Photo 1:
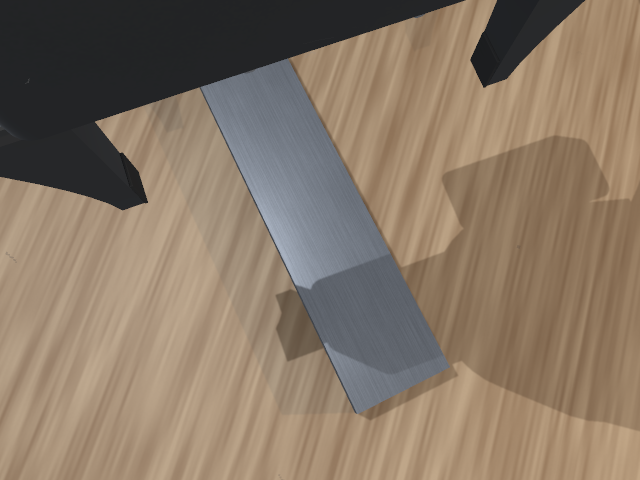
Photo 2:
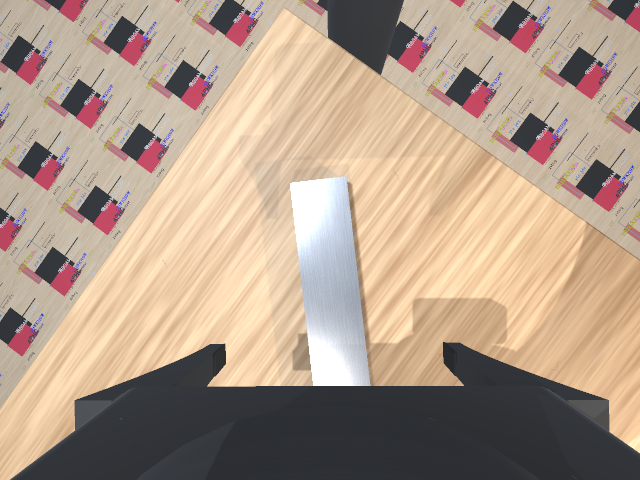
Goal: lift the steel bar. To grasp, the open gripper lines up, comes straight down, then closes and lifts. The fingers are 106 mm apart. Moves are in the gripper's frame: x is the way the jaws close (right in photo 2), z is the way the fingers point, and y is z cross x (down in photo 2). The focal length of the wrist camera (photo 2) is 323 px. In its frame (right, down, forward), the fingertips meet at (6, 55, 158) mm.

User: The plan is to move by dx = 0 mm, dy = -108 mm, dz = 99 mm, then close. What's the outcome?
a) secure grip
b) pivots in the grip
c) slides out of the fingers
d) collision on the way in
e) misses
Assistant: c

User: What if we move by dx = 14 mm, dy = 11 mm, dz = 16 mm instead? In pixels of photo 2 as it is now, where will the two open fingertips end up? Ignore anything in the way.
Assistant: (261, 362) and (460, 362)

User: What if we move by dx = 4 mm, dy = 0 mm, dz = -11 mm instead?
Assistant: (227, 361) and (460, 360)

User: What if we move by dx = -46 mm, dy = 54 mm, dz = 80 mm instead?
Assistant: (202, 387) and (343, 387)

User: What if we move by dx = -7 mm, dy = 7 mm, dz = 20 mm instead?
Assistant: (224, 353) and (417, 352)

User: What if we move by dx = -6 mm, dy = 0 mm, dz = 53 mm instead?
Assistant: (243, 324) and (405, 323)

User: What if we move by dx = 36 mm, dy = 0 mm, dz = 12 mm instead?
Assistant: (301, 345) and (506, 343)

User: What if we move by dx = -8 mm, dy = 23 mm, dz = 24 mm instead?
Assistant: (225, 379) and (413, 378)

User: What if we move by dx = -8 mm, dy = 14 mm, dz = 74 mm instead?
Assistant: (249, 335) and (396, 334)
